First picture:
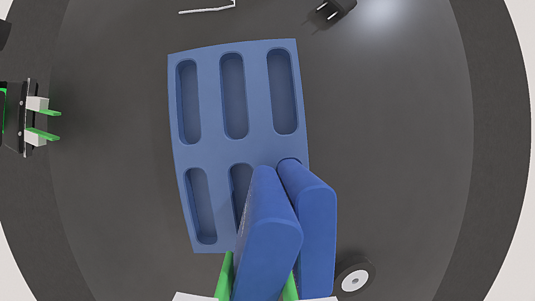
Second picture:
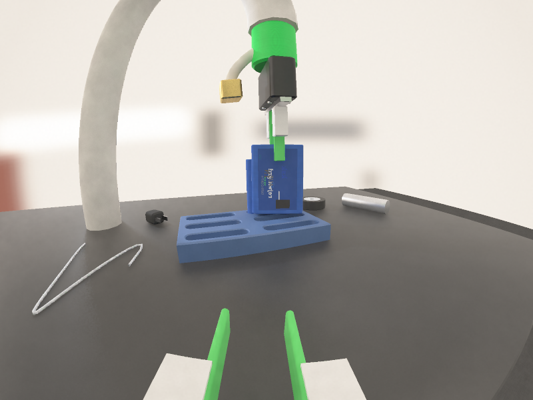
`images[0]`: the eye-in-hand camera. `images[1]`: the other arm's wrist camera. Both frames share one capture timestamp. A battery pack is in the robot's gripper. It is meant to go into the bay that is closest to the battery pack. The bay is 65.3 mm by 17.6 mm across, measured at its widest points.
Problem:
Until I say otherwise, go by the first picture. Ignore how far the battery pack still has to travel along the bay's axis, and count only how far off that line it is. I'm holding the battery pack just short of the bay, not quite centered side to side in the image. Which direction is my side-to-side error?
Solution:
Rightward.
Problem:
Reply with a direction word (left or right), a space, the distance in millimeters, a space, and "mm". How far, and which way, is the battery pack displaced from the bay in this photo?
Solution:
right 7.8 mm
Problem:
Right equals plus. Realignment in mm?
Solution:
-7.8 mm
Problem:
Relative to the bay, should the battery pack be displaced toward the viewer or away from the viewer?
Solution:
Away from the viewer
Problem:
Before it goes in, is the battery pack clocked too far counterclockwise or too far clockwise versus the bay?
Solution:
clockwise
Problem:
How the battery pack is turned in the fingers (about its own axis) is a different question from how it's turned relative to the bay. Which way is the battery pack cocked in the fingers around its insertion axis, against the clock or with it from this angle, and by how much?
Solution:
With the clock, 12°
